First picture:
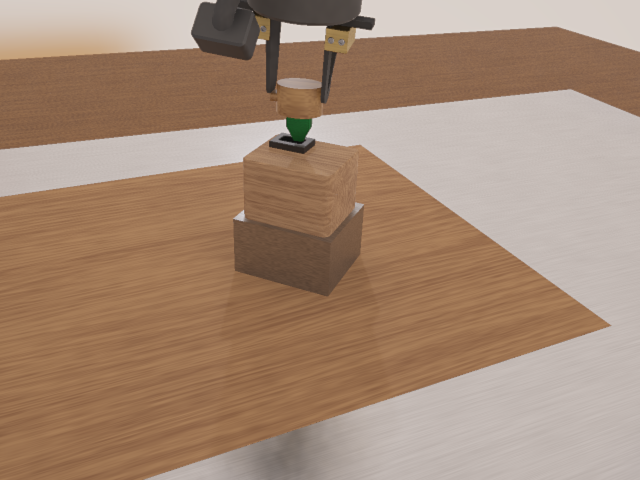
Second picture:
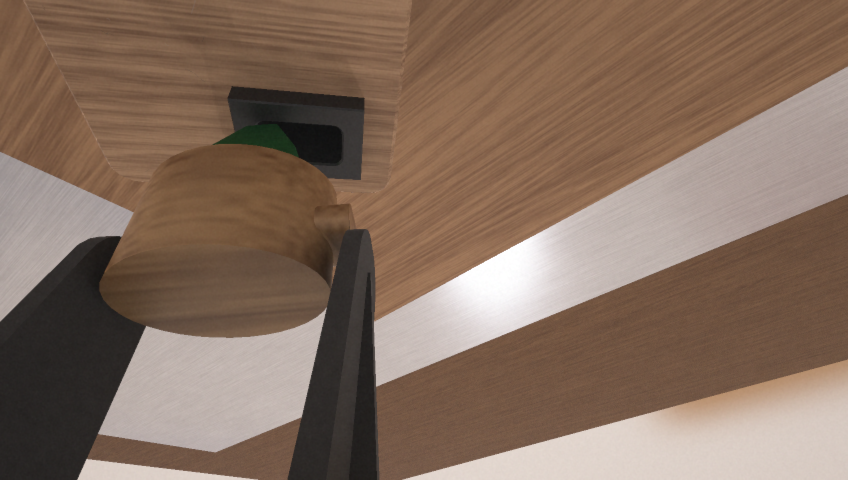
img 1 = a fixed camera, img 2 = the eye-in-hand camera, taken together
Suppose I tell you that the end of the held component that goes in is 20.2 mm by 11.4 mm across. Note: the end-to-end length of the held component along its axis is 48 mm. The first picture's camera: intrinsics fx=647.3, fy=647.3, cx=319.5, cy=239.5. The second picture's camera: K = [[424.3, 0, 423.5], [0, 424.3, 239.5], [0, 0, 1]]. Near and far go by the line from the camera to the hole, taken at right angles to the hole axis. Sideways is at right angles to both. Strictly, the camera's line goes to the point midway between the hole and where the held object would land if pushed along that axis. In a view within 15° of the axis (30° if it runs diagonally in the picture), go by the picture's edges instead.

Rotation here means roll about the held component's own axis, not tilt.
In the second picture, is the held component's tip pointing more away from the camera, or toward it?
away

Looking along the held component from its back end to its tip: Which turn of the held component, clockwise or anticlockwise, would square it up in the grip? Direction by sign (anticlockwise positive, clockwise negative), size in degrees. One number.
0.2
